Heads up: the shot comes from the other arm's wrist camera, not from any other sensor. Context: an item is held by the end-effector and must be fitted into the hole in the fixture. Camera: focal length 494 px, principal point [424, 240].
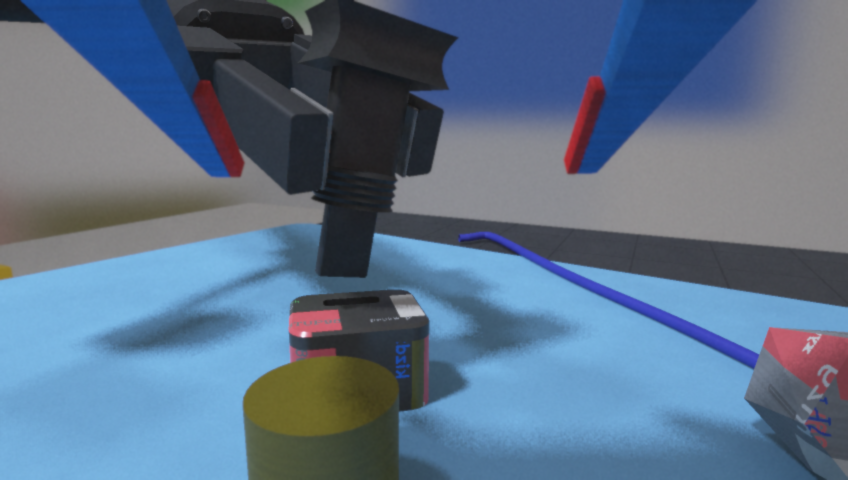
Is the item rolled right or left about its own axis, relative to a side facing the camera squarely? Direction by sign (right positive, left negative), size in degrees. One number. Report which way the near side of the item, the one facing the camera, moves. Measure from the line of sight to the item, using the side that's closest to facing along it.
23
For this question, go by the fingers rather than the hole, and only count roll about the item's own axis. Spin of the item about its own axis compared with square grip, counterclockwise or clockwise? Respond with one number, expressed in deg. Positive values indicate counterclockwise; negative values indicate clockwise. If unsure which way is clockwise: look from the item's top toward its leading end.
-12
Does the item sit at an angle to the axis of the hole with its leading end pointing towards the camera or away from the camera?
towards
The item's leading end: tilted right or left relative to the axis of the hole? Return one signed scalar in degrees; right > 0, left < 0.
-10
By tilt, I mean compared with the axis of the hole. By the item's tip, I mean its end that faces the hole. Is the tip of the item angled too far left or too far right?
Too far left
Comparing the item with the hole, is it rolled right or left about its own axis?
right
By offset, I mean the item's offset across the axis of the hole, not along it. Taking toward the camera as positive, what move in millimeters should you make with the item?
-7.5 mm
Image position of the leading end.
[341, 275]
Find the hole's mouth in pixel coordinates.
[351, 301]
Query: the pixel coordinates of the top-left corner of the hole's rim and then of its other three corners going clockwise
[322, 299], [378, 296], [381, 302], [323, 306]
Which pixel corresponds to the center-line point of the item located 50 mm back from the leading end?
[365, 122]
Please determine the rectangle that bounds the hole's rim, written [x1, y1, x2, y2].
[322, 296, 381, 306]
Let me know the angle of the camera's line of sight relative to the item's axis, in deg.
75 deg
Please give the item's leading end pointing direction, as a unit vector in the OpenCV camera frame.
[-0.18, 0.97, 0.16]
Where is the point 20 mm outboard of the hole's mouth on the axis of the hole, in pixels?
[350, 245]
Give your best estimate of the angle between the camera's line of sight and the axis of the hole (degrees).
70 deg
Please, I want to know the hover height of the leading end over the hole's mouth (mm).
11.8 mm
